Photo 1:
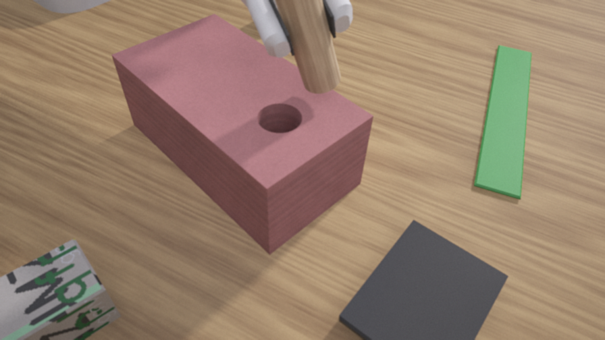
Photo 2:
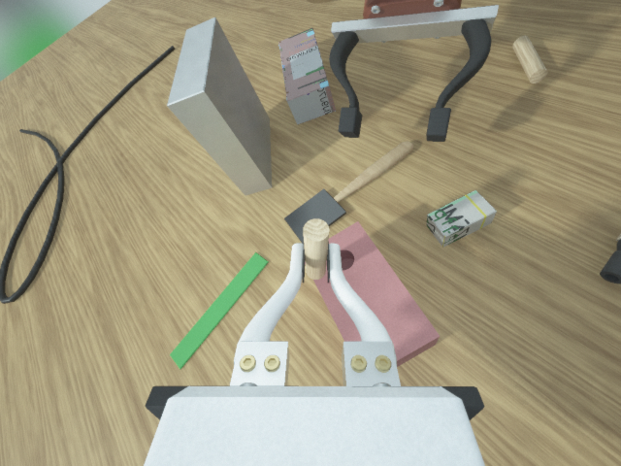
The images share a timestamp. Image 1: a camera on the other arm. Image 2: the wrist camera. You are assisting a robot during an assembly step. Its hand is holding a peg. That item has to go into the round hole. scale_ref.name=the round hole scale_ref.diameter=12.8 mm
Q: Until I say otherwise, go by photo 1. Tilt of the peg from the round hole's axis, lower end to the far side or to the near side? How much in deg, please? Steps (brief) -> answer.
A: If it were straight, the peg would be seen about 54° from end-on
It's seen about 48° from end-on
Its top leans 54 - 48 = 6° to the near side, so its lower end points to the far side
So: 6° to the far side

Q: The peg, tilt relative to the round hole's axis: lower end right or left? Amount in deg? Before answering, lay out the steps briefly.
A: Lower end at (322, 80)
20 mm back along its center line: (305, 23)
If it were straight, that would be at (326, 17)
The difference has a component of 21.3 px left
At about 3.87 px/mm, that's 21.3 / 3.87 = 5.5 mm
Its top leans asin(5.5 / 20) = 16° that way, so its lower end points right
So: 16° right

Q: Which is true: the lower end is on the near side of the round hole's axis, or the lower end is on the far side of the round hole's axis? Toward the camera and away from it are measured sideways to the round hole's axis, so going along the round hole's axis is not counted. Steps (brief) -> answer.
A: Photo 1: lower end at (322, 80), round hole at (279, 117)
Photo 2: lower end at (315, 270), round hole at (343, 259)
Let g be the gap along the axis, d the offset away from photo 1's camera, and s the offset to the right in photo 1
s ≈ 11.7 mm
In photo 1 it looks 11.0 mm out along the axis: 0.75 g + 0.66 d - 0.04 s = 11.0
In photo 2 it looks 2.0 mm out along the axis: 0.44 g - 0.66 d + 0.61 s = 2.0
Solving: g = 5.3 mm, d = 11.3 mm
So: far side
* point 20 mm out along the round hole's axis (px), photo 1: (279, 57)
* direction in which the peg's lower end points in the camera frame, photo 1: [0.23, 0.58, 0.78]
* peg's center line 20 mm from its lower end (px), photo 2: (316, 255)
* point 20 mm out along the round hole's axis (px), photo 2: (335, 244)
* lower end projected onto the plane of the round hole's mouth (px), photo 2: (318, 273)
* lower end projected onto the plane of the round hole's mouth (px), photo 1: (321, 94)
